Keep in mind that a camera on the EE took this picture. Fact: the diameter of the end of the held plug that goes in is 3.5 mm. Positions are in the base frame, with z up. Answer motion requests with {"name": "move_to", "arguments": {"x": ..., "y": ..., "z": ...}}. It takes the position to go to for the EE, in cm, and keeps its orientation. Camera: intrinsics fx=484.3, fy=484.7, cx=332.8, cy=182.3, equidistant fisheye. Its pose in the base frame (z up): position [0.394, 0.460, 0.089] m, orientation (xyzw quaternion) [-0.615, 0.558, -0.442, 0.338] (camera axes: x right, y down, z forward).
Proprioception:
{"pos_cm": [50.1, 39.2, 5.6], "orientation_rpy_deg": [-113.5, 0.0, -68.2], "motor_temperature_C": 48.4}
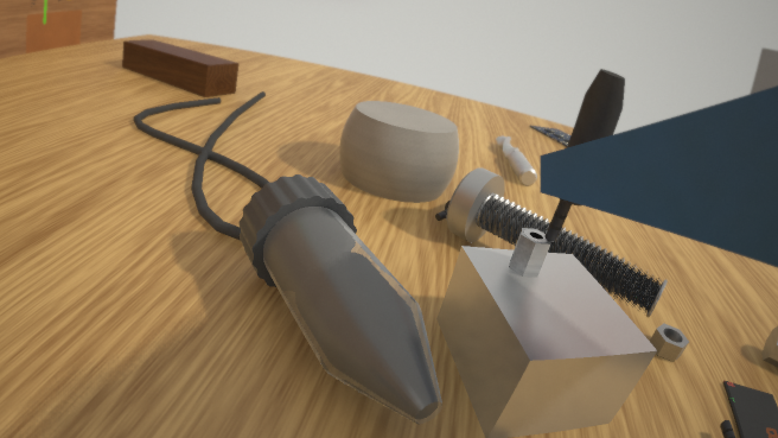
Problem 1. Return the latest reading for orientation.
[-113.5, 0.0, -68.2]
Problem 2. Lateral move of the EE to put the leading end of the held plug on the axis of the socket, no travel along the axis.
{"name": "move_to", "arguments": {"x": 50.3, "y": 39.6, "z": 5.6}}
